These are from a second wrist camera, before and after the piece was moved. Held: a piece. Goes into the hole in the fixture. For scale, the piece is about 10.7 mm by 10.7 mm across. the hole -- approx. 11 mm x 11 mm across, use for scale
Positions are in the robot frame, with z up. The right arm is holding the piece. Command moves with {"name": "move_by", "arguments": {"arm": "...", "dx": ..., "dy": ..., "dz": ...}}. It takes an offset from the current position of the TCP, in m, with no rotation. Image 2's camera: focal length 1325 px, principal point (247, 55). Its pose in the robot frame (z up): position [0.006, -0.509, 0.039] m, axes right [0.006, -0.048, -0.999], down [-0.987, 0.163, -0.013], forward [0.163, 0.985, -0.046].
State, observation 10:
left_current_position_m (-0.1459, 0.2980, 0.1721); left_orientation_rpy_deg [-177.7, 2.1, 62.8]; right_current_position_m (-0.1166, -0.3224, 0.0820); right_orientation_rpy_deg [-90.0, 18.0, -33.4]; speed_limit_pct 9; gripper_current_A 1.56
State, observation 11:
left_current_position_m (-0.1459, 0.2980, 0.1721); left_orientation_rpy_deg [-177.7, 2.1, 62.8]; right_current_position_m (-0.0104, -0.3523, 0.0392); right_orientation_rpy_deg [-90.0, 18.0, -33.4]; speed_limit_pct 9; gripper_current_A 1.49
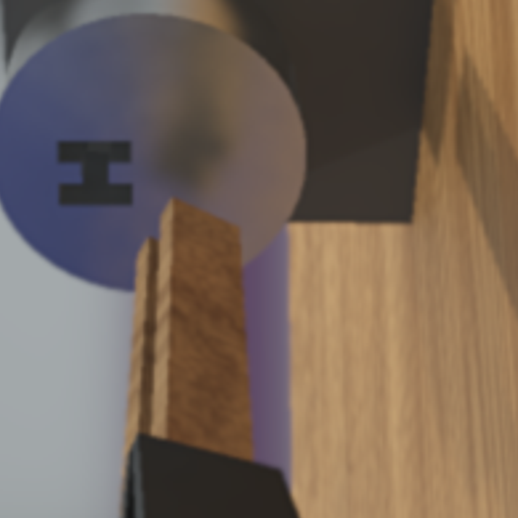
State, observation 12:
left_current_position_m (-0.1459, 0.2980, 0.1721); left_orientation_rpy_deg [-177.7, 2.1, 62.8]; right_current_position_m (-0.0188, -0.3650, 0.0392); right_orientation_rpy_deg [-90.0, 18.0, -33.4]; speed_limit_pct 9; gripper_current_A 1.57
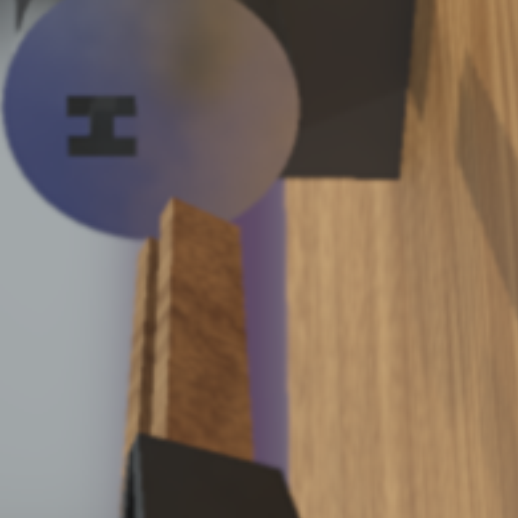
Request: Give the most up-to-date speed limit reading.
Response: 9%
